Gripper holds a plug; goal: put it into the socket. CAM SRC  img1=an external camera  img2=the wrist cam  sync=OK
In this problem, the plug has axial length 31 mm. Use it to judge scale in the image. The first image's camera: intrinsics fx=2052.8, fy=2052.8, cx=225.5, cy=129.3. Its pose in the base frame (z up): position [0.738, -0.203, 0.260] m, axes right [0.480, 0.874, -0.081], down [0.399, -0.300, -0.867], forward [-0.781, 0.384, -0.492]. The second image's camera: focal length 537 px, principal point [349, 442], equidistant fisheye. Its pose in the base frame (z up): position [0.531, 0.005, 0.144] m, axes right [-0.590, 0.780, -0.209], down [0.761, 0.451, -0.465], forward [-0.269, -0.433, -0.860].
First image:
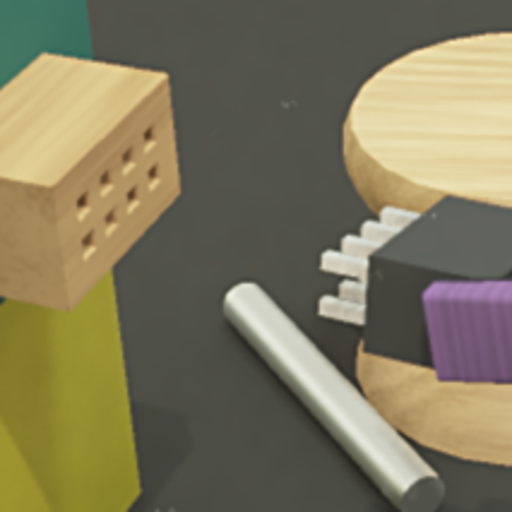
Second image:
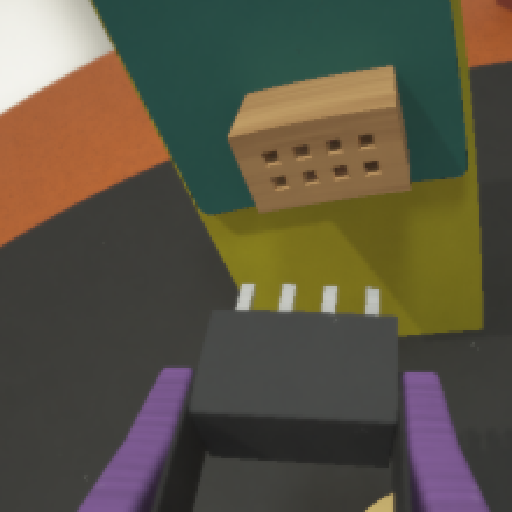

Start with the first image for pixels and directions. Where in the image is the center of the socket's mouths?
[120, 190]

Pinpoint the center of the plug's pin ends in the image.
[353, 259]

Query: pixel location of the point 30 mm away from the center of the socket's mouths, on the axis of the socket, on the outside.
[273, 219]

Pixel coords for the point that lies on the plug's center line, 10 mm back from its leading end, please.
[408, 271]

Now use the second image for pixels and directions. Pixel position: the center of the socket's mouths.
[321, 162]

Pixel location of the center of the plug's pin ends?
[311, 303]

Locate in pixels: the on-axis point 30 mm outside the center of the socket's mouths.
[310, 237]

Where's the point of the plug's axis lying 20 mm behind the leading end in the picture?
[300, 387]

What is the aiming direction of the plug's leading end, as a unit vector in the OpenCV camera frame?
[0.06, -0.89, 0.45]

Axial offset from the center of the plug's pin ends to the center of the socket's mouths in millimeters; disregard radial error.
44.6 mm

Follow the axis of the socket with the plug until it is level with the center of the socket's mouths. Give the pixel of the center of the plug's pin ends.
[326, 177]

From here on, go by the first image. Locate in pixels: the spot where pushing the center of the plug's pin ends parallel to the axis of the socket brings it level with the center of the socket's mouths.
[123, 213]

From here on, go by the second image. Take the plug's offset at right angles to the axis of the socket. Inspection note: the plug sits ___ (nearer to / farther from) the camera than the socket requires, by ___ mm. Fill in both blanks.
Farther from, 4.6 mm

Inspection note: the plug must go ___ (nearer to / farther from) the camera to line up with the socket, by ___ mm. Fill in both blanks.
Nearer to, 4.6 mm

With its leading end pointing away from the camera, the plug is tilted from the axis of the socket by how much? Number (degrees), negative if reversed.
-1.1

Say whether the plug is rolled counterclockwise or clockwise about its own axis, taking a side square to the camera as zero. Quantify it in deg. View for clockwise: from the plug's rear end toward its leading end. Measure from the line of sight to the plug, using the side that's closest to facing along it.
7.4° counterclockwise

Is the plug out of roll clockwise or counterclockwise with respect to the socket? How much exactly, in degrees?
12.9° clockwise

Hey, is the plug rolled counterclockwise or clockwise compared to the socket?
clockwise

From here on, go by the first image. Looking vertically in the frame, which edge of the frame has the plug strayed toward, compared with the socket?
The bottom edge

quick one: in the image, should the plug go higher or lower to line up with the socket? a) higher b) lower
a
